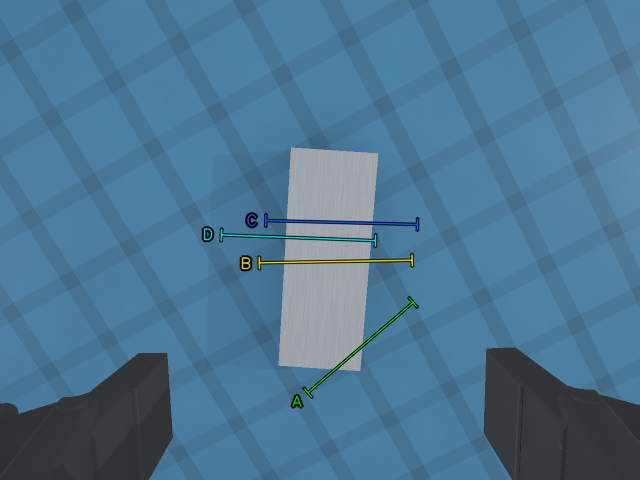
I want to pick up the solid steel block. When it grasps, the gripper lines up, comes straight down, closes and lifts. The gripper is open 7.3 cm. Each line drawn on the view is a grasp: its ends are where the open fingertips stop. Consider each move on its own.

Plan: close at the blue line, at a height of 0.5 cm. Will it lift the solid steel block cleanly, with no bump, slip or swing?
Yes

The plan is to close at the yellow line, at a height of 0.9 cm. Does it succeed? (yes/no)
yes
